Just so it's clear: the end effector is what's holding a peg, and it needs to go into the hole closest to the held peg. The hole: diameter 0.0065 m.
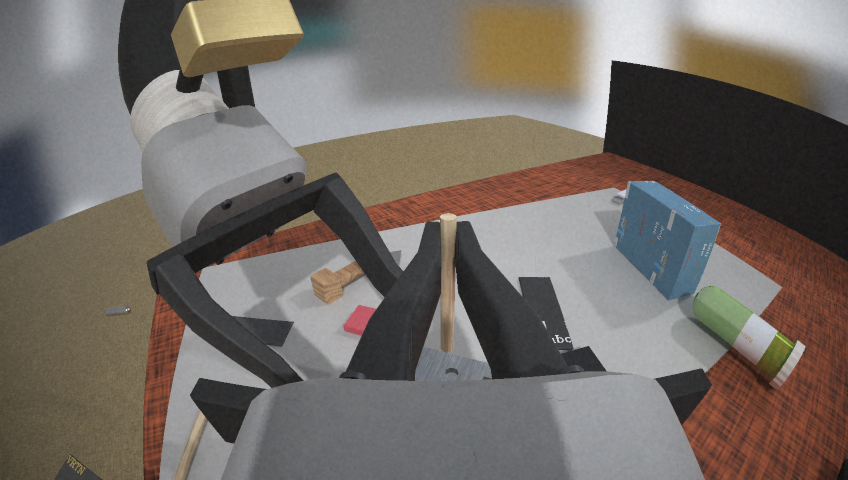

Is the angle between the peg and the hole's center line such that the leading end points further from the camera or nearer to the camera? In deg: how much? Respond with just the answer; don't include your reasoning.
0 deg
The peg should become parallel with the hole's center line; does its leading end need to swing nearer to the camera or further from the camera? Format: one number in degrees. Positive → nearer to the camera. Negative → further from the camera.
0
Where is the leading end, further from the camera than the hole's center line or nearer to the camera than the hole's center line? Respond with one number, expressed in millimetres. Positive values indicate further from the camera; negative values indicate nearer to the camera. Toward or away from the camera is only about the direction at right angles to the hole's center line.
-0.6
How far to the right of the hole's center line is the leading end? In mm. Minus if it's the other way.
-2.6
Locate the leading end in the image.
(446, 348)
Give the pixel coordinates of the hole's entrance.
(451, 372)
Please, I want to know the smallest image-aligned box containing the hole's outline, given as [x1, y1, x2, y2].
[445, 367, 458, 377]
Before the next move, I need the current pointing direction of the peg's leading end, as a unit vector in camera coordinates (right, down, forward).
[0.03, 0.87, 0.49]
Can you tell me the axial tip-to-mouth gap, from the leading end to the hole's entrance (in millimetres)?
18.6
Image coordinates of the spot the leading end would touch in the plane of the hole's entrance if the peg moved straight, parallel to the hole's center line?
(446, 373)
